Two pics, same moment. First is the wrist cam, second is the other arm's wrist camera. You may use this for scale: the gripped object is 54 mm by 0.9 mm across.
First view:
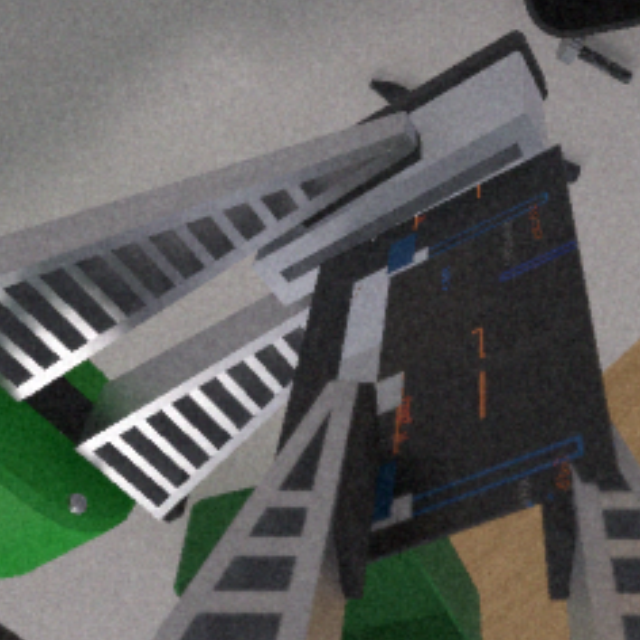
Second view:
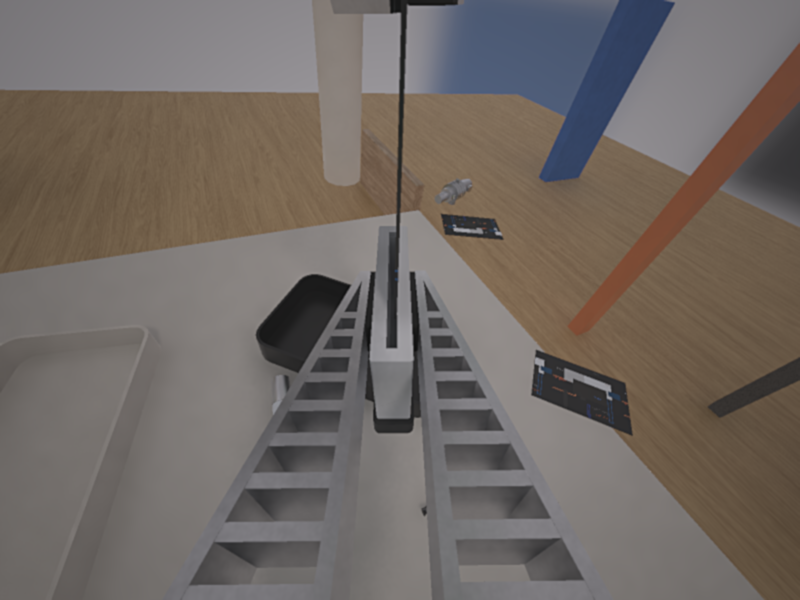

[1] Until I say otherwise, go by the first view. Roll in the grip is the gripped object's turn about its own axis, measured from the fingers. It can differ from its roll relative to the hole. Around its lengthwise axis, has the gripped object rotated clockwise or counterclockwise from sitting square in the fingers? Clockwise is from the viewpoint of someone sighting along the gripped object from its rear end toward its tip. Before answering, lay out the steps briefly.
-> Across its tip, its midline runs from [327, 262] to [553, 148]
Square in the fingers, that would run from [304, 208] to [564, 208]
So it's rolled about 28° counterclockwise
Answer: Counterclockwise
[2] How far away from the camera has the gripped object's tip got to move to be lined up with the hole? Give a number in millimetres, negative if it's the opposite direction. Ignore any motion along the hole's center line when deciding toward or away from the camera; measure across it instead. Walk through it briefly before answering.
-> The first view: tip at [434, 208], hole at [395, 217]
The second view: tip at [397, 260], hole at [392, 279]
Let g be the gap along the axis, d the offset away from the first view's camera, and s the offset to the right in the first view
s ≈ 7.5 mm
In the first view it looks -2.9 mm out along the axis: 0.46 g + 0.89 d - 0.04 s = -2.9
In the second view it looks 6.5 mm out along the axis: 0.74 g - 0.42 d + 0.52 s = 6.5
Solving: g = 1.4 mm, d = -3.7 mm
Answer: 3.7
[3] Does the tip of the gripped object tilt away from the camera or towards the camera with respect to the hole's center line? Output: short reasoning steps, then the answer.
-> Tip at [434, 208]
50 mm back along its center line: [425, 366]
If it were straight, that would be at [423, 358]
The difference has a component of 7.9 px away from the camera
At about 5.27 px/mm, that's 7.9 / 5.27 = 1.5 mm
Its rear end leans asin(1.5 / 50) = 2° that way, so its tip points towards the camera
Answer: Towards
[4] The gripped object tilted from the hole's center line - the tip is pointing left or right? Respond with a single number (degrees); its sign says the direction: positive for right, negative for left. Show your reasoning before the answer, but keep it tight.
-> Tip at [434, 208]
50 mm back along its center line: [425, 366]
If it were straight, that would be at [423, 358]
The difference has a component of 2.3 px right
At about 6.51 px/mm, that's 2.3 / 6.51 = 0.4 mm
Its rear end leans asin(0.4 / 50) = 0° that way
Answer: 0
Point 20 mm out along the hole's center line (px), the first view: [388, 268]
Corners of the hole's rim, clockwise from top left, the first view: [279, 272], [516, 142], [524, 156], [288, 283]
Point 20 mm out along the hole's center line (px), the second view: [391, 227]
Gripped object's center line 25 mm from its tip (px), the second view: [399, 193]
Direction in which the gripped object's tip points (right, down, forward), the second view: [-0.03, 0.69, 0.73]
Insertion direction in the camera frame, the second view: [0.00, 0.70, 0.72]
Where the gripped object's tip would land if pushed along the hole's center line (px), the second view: [397, 263]
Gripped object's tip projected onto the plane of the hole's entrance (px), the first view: [434, 204]
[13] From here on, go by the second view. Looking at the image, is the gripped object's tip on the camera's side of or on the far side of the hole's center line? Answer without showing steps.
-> Far side
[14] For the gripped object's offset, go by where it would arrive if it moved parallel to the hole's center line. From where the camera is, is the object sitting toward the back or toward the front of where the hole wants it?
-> back
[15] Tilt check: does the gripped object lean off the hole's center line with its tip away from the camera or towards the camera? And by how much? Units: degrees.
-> 1° away
